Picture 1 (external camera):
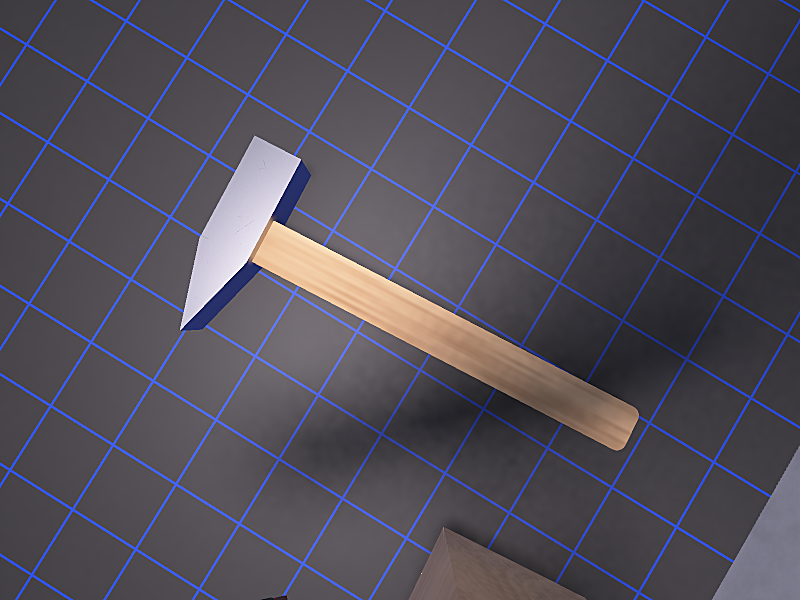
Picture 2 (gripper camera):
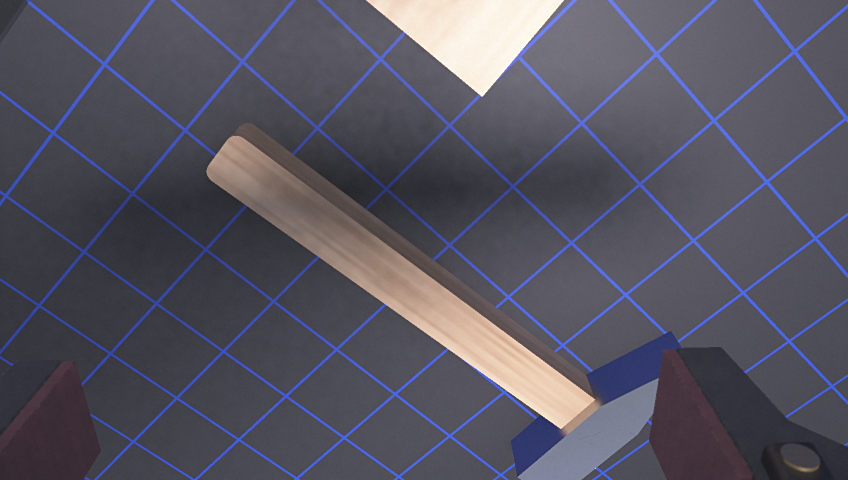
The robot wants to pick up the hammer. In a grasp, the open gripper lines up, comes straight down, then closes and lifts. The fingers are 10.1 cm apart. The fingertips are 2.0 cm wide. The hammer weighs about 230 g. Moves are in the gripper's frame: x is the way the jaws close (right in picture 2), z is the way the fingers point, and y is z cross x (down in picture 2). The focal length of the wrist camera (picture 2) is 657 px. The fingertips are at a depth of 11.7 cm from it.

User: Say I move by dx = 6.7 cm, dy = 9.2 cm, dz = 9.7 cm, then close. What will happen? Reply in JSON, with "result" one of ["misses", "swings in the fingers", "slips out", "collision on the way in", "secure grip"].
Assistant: {"result": "misses"}

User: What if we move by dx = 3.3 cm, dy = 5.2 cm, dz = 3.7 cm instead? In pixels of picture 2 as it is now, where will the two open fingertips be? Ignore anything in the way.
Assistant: (325, 470) and (709, 463)

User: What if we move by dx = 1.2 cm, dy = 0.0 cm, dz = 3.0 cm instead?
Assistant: (207, 316) and (665, 307)
